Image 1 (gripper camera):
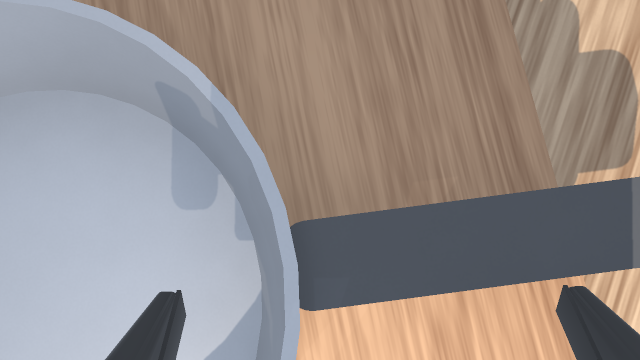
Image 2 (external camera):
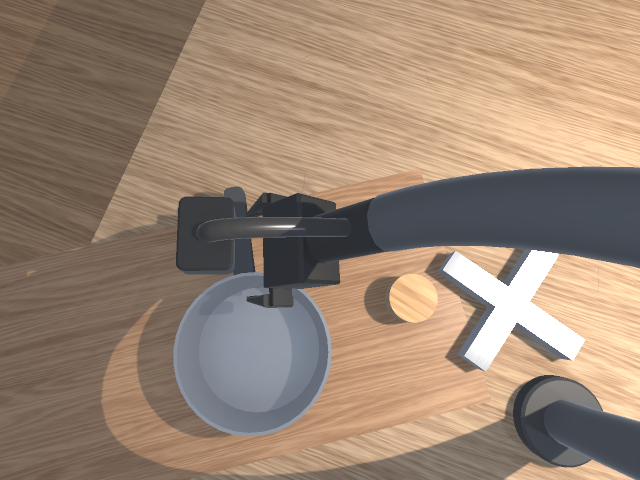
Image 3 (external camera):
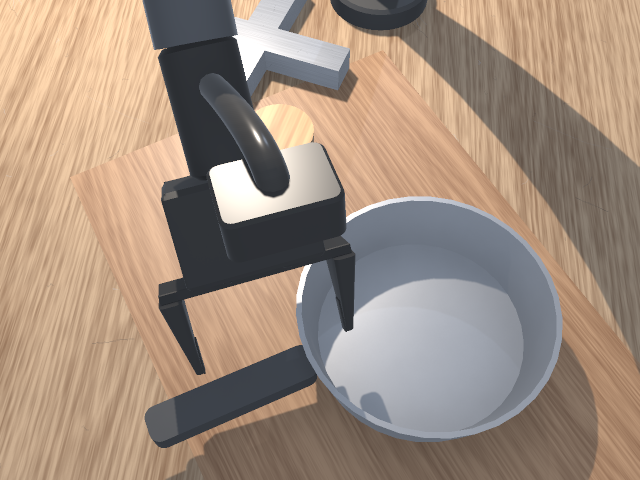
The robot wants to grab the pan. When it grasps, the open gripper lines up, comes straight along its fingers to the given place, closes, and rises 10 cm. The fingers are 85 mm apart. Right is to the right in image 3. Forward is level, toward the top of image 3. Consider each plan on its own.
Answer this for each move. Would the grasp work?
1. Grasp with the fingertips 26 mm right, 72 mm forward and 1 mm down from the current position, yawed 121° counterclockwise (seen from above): No.
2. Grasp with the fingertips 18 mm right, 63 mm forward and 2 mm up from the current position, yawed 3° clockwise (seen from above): No.
